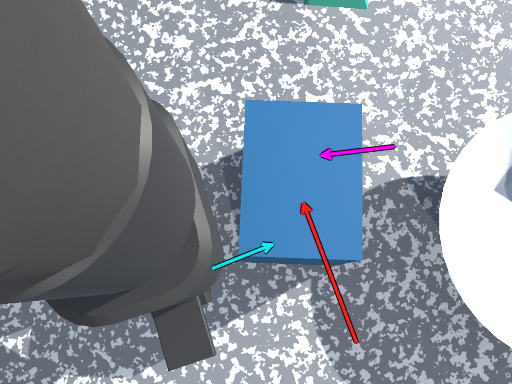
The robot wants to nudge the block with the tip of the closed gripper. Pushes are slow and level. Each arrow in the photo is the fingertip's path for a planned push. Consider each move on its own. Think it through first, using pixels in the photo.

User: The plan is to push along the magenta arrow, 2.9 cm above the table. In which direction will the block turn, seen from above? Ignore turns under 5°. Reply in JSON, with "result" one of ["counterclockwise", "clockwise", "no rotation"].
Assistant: Center of mass: (295, 193)
Path: (393, 146) to (322, 155)
Looking along the push, its line passes 2.0 cm right of the center of mass.
Pushing on the right turns it counterclockwise.
Answer: {"result": "counterclockwise"}

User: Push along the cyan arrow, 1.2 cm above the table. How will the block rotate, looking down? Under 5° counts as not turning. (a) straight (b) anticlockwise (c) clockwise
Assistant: Center of mass: (295, 193)
Path: (213, 268) to (271, 244)
Looking along the push, its line passes 1.8 cm right of the center of mass.
Pushing on the right turns it counterclockwise.
Answer: b
